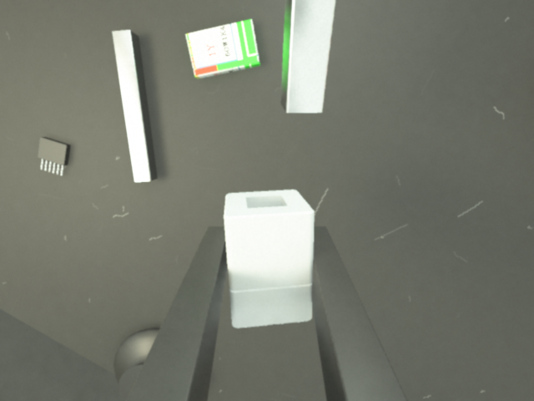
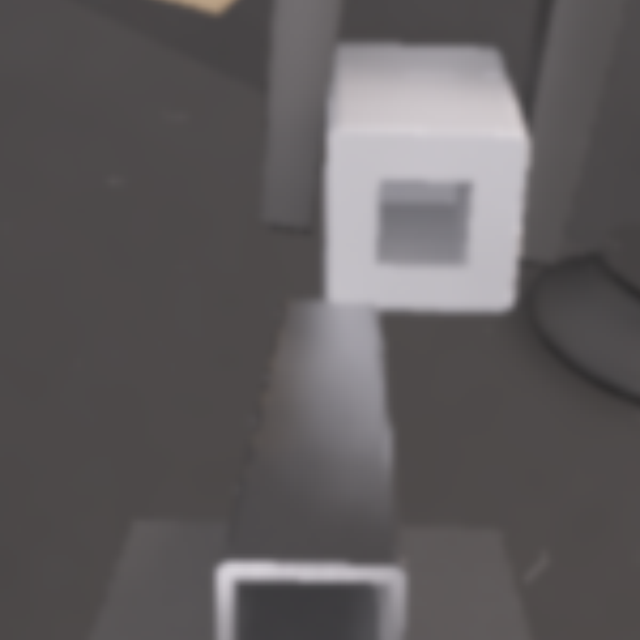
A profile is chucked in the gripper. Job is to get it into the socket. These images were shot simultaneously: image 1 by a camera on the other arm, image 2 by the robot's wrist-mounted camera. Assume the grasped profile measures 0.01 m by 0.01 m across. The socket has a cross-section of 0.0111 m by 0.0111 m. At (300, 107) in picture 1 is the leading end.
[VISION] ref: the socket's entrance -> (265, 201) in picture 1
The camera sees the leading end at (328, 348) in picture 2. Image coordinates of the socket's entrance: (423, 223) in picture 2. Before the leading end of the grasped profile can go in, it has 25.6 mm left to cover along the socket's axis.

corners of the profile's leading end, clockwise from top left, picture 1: (280, 103), (313, 102), (323, 112), (286, 112)

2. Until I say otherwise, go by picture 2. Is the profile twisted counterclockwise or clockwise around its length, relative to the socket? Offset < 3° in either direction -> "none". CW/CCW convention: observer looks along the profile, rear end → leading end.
none
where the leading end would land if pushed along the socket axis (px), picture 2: (330, 248)

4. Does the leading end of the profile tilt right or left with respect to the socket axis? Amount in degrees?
left, 1°
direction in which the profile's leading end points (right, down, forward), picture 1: [-0.02, 0.84, 0.54]
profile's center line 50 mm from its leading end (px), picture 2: (320, 490)

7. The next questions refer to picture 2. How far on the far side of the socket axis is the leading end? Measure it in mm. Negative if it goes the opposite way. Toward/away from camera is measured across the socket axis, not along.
2.5

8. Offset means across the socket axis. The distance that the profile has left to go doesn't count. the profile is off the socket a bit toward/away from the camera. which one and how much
away, 2.5 mm
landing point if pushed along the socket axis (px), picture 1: (300, 195)

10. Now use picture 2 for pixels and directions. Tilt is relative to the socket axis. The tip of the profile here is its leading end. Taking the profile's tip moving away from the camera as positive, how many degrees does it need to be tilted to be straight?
-16°

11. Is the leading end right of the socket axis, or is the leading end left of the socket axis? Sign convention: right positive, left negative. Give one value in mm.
-11.3
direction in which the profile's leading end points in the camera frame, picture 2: [0.00, -0.26, 0.97]
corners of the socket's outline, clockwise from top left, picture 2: (379, 178), (473, 181), (466, 267), (375, 265)

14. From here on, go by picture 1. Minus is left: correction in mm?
-10.3 mm

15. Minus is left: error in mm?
10.3 mm
